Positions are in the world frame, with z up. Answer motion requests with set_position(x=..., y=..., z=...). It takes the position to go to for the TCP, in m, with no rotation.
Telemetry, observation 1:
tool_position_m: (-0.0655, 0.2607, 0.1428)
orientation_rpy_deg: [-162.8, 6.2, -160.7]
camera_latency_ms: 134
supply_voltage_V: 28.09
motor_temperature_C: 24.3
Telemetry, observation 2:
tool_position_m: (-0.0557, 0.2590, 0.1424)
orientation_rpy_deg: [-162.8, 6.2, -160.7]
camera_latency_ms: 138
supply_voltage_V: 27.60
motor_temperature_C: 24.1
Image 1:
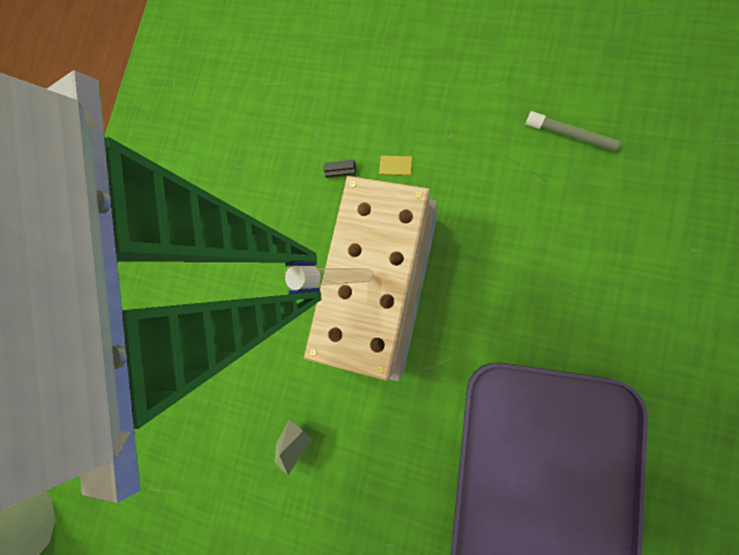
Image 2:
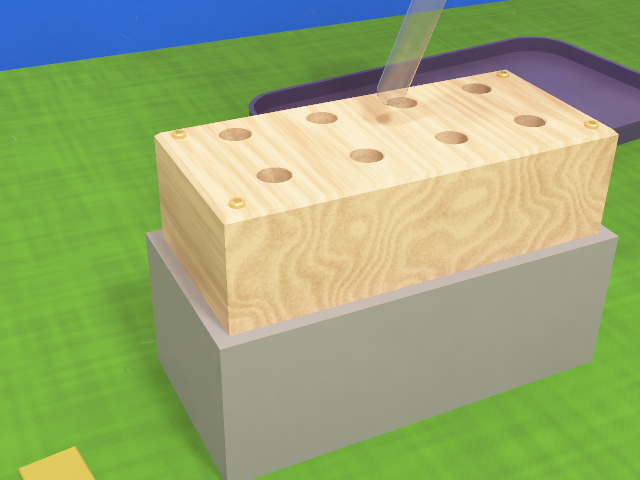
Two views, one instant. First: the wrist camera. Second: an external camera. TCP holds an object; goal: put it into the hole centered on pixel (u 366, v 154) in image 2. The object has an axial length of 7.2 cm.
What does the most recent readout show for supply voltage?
27.60 V

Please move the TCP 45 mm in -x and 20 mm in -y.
set_position(x=-0.1007, y=0.2390, z=0.1424)

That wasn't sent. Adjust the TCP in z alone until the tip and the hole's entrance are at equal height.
set_position(x=-0.0557, y=0.2590, z=0.1357)
